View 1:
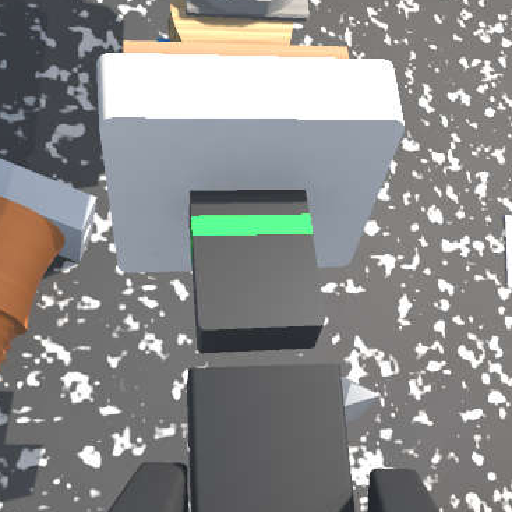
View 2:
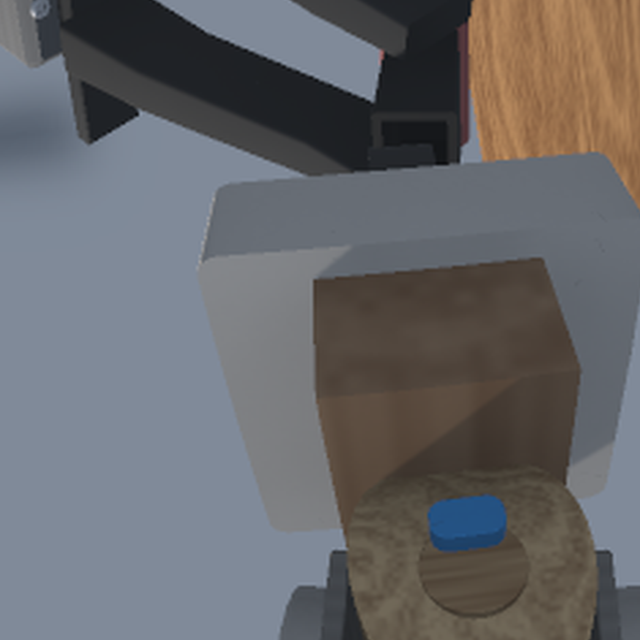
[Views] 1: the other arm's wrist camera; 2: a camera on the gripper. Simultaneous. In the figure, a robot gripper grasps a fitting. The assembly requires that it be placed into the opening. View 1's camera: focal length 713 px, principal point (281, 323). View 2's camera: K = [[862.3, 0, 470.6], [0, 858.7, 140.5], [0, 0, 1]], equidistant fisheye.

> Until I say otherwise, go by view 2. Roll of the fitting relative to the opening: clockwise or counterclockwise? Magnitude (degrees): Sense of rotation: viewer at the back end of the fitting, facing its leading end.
1° clockwise

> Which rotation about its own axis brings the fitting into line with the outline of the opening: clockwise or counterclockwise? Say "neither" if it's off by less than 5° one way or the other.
neither

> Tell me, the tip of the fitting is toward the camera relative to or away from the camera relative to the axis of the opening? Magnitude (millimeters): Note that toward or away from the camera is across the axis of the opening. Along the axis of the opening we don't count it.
0.3 mm away

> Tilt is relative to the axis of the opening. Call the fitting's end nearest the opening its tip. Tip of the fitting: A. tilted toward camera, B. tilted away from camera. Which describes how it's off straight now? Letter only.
B
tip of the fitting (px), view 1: (260, 339)
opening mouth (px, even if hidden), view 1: (261, 375)
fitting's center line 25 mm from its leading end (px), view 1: (246, 206)
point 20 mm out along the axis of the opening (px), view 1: (253, 255)
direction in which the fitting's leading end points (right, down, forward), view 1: [0.11, 0.89, -0.45]
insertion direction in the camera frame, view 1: [0.07, 0.95, -0.31]
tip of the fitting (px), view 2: (402, 200)
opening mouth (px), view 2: (417, 178)
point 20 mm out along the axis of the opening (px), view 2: (409, 271)
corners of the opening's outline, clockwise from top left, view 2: (380, 120), (447, 120), (450, 231), (389, 231)
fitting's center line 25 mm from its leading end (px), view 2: (422, 325)
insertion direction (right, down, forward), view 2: [0.00, -0.55, 0.84]
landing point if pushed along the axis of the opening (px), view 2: (404, 178)
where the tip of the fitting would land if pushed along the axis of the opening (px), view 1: (263, 372)
